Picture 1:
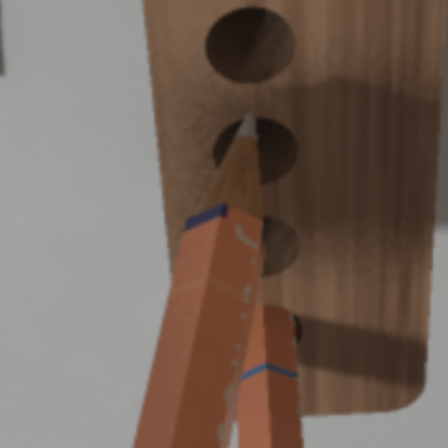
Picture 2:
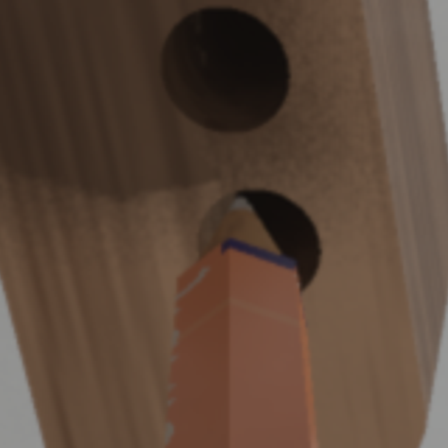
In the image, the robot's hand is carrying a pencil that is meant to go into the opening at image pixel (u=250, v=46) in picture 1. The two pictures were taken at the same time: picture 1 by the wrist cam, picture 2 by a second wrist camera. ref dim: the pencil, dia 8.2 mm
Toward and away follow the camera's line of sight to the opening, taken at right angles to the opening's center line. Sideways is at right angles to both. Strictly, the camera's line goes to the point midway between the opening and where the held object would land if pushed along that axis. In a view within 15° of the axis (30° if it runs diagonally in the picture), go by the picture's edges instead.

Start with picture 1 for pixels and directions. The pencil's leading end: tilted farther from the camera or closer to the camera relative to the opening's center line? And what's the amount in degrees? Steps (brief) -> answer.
If it were straight, the pencil would be seen about 37° from end-on
It's seen about 37° from end-on
Its rear end leans 37 - 37 = 0°
=> 0°
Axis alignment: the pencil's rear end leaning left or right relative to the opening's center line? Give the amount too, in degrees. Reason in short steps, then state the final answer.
Leading end at [250, 116]
30 mm back along its center line: [207, 322]
If it were straight, that would be at [263, 326]
The difference has a component of 55.1 px left
At about 11.38 px/mm, that's 55.1 / 11.38 = 4.8 mm
Its rear end leans asin(4.8 / 30) = 9° that way, so its leading end points right
=> left, 9°
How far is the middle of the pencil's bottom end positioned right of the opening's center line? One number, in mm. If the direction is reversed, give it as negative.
-0.4
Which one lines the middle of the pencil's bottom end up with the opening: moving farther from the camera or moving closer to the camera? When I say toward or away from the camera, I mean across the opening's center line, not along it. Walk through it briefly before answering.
Picture 1: leading end at [250, 116], opening at [250, 46]
Picture 2: leading end at [240, 203], opening at [259, 247]
Let g be the gap along the axis, d the offset away from picture 1's camera, and s the offset to the right in picture 1
s ≈ -0.4 mm
In picture 1 it looks 6.8 mm out along the axis: 0.57 g + 0.82 d = 6.8
In picture 2 it looks -2.3 mm out along the axis: 0.38 g - 0.78 d + 0.5 s = -2.3
Solving: g = 4.7 mm, d = 5.0 mm
=> closer
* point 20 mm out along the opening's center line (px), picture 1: [258, 174]
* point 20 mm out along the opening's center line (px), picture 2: [211, 355]
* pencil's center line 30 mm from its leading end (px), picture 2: [243, 375]
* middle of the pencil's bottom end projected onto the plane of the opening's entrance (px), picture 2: [251, 182]
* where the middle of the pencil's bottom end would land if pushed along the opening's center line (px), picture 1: [249, 88]
